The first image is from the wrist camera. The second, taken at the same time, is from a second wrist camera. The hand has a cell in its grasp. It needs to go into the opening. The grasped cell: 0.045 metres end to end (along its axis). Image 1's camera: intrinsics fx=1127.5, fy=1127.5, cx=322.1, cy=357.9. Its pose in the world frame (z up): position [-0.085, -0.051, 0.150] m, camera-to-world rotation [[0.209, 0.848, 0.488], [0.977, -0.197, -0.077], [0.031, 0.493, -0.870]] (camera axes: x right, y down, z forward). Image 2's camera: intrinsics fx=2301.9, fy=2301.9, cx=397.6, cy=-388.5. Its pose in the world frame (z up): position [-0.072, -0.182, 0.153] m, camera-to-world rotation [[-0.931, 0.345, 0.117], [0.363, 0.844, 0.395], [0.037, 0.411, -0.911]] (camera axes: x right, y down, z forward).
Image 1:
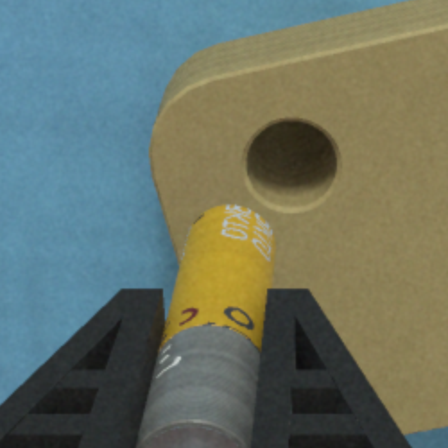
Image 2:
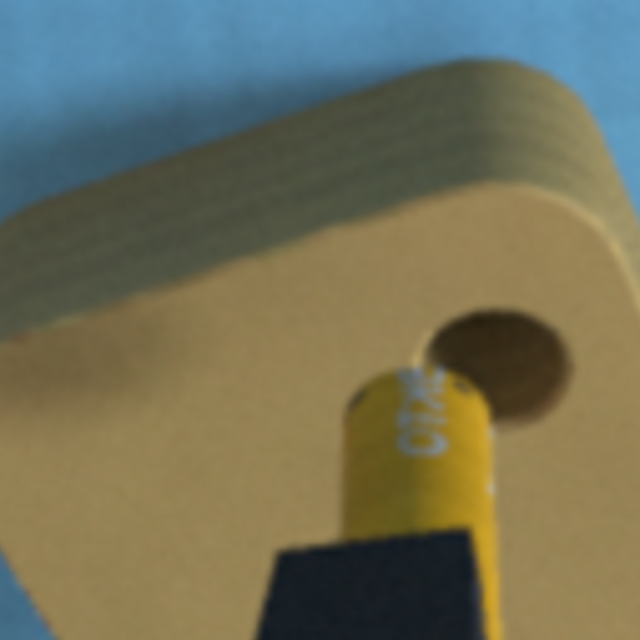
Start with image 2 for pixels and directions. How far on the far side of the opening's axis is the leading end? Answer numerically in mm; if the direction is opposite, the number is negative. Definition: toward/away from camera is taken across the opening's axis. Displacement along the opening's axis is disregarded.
-6.7
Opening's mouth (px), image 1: (291, 166)
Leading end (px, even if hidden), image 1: (231, 244)
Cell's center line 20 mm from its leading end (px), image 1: (217, 330)
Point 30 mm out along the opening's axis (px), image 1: (293, 268)
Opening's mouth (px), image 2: (492, 371)
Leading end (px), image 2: (416, 421)
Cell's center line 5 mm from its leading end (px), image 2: (416, 473)
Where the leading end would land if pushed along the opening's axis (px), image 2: (409, 309)
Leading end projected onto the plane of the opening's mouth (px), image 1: (234, 207)
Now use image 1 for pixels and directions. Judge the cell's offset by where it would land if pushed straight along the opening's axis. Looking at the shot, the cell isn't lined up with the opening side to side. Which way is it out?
Left
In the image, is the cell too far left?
Yes
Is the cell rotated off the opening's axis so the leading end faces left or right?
Right
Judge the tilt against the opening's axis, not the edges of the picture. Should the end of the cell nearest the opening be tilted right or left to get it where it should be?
left
